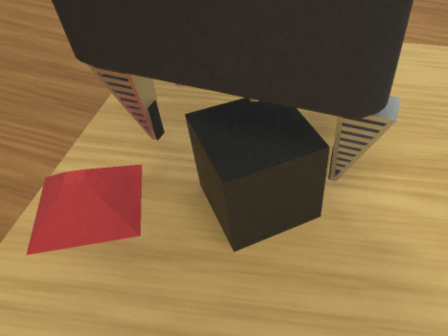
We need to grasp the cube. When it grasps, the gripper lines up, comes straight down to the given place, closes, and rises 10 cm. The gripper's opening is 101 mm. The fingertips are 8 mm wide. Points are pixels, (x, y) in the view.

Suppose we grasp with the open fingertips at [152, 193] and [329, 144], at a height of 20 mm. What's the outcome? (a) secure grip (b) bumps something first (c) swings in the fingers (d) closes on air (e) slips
a
